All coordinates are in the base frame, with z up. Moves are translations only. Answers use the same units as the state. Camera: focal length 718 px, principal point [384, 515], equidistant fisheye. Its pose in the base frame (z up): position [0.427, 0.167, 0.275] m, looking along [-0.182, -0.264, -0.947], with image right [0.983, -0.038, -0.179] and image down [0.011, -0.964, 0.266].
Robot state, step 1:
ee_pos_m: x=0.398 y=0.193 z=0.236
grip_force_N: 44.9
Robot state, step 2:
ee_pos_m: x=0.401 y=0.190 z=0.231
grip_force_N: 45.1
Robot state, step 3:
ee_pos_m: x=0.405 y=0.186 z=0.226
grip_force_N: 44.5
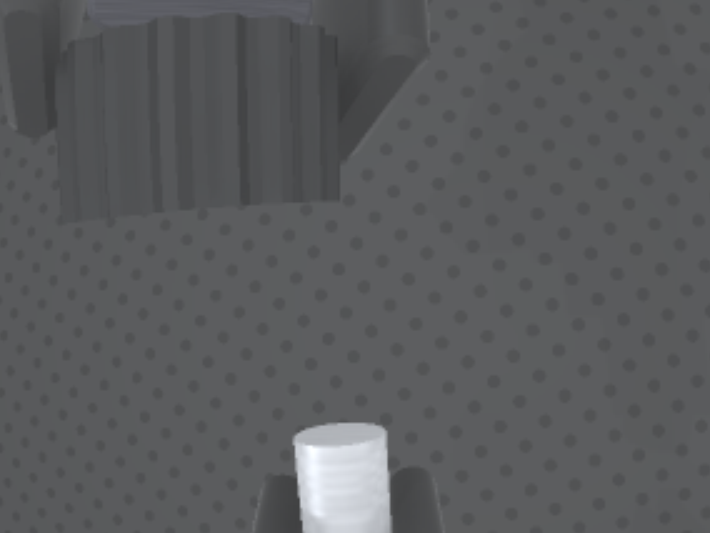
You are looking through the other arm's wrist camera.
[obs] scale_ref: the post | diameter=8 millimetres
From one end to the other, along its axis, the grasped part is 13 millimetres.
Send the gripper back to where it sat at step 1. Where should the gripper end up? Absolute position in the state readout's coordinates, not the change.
x=0.398 y=0.193 z=0.236
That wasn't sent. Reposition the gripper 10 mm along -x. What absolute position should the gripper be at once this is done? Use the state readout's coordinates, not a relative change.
x=0.395 y=0.186 z=0.226
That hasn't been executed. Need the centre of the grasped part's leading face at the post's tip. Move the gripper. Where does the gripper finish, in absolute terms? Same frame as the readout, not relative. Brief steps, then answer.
Now at x=0.405 y=0.186 z=0.226
Move by x=0.009 y=-0.020 z=-0.007
x: 0.405 + 0.009 = 0.414
y: 0.186 - 0.020 = 0.166
z: 0.226 - 0.007 = 0.219
=> x=0.414 y=0.166 z=0.219
